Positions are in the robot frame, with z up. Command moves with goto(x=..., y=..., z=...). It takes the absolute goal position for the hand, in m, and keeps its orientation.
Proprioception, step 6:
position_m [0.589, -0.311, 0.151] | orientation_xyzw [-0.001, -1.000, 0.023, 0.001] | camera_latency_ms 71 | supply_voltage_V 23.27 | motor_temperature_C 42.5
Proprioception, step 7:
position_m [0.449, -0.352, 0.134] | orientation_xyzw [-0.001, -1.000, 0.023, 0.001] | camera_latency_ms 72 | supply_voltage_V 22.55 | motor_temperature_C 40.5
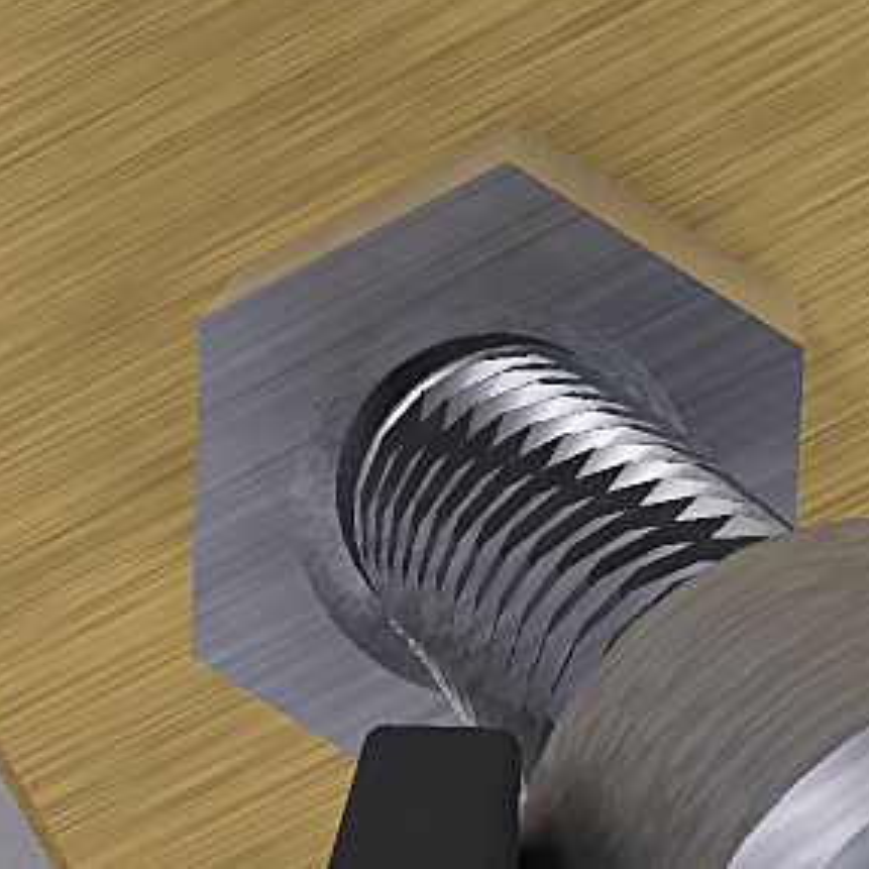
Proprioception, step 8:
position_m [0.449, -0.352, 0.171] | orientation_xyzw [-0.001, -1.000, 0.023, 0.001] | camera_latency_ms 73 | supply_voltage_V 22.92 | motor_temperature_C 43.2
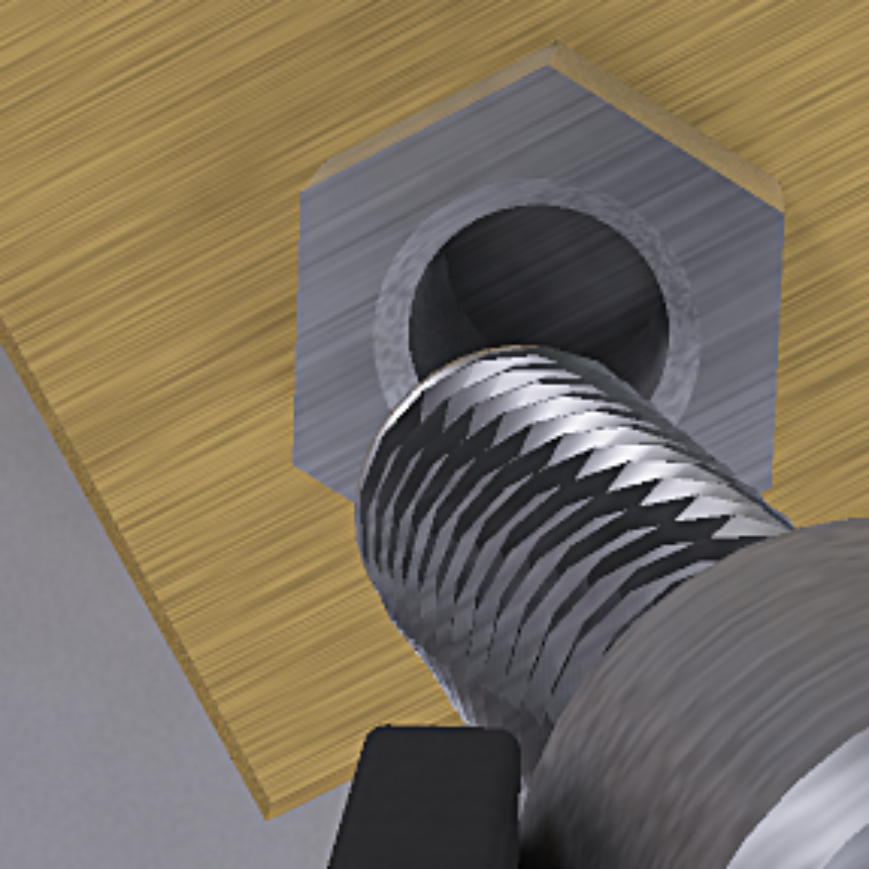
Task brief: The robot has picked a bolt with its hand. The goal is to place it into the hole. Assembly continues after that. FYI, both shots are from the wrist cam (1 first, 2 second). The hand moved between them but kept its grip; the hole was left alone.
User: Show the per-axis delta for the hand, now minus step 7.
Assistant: [0.000, 0.000, 0.037]
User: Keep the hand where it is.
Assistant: goto(x=0.449, y=-0.352, z=0.171)
